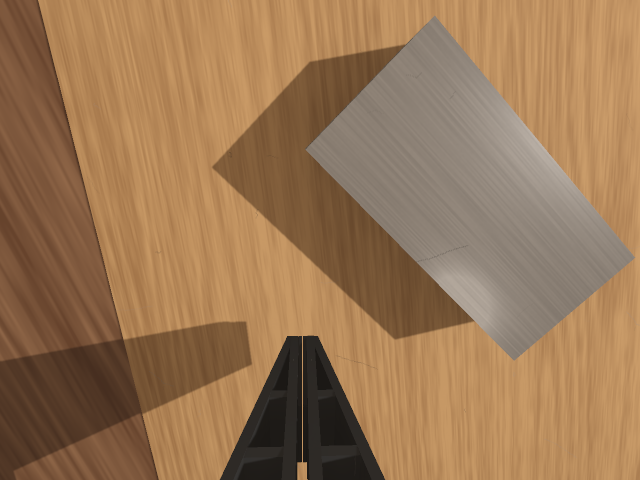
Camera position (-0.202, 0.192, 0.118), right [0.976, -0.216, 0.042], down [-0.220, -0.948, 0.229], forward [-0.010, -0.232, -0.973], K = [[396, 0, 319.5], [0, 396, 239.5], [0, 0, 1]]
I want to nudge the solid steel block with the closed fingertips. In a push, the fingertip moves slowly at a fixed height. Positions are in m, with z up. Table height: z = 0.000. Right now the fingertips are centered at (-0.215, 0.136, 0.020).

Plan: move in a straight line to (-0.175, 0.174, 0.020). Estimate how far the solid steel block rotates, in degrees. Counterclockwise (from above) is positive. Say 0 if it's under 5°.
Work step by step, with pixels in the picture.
The push goes from (302, 360) to (425, 192).
In the picture, it goes mostly up.
The center of mass is at (458, 199). Projected to the push's height, it's at (469, 203).
The push's line passes left of the center of mass.
Pushing up, left of the center of mass, turns it clockwise.
Answer: -25

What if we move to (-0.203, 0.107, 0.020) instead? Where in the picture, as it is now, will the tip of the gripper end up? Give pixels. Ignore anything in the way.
(367, 438)

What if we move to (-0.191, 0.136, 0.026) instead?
(395, 353)

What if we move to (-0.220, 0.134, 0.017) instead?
(288, 365)

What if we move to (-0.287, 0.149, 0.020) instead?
(33, 375)
